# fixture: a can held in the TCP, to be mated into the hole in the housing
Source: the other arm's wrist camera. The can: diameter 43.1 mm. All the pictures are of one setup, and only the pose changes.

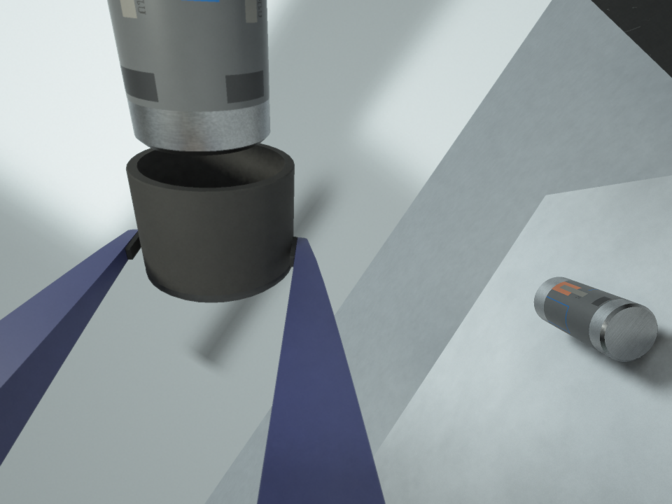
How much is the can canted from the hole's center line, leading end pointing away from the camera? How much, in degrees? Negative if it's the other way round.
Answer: 1
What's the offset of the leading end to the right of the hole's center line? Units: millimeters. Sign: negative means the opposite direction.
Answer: -2
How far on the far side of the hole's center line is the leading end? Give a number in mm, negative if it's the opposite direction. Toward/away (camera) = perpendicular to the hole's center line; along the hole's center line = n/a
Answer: -3
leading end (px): (205, 136)
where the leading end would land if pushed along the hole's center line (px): (208, 163)
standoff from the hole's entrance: 10 mm

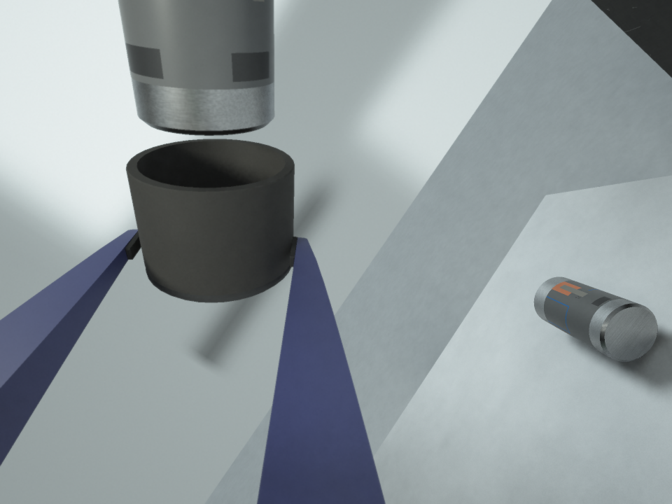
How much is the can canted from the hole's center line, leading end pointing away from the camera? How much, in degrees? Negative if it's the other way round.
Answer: 0
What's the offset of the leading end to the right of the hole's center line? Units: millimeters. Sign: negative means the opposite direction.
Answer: 0
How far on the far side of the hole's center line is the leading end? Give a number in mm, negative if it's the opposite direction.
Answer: -2
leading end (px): (209, 119)
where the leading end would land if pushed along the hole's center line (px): (212, 162)
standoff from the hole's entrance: 15 mm
